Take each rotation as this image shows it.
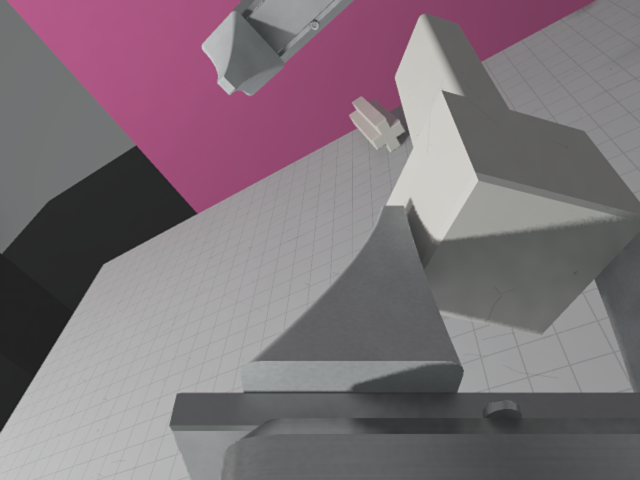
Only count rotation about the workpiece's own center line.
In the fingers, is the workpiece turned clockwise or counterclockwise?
clockwise
